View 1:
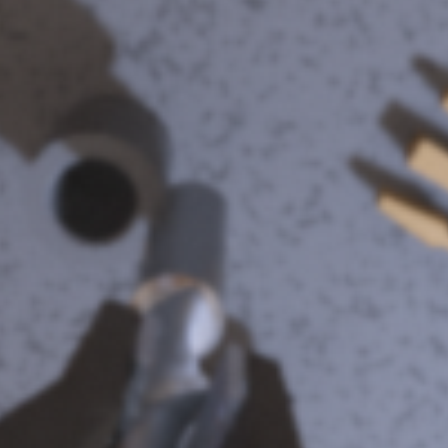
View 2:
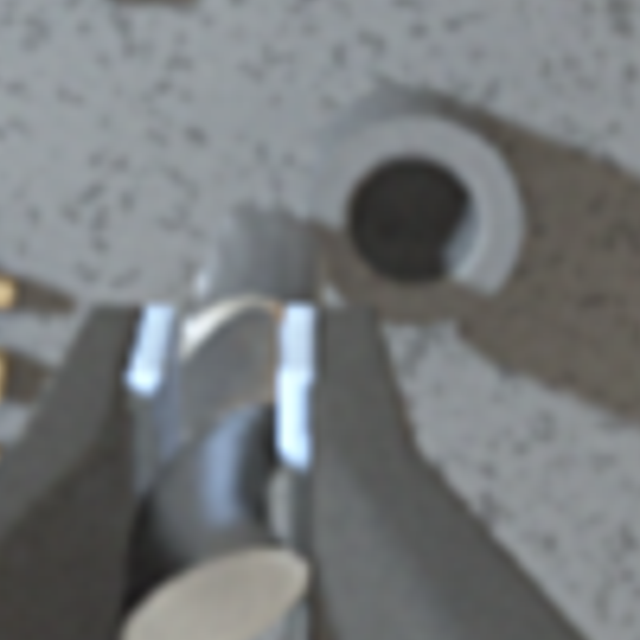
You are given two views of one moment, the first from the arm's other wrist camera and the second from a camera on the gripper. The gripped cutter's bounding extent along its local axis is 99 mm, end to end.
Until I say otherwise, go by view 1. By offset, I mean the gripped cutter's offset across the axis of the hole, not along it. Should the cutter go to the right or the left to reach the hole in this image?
The left
